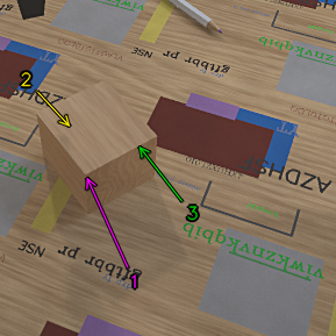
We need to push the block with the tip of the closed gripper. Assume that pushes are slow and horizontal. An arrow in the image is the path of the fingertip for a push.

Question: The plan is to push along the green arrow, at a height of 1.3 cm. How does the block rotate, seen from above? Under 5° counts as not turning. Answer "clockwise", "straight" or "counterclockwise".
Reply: counterclockwise
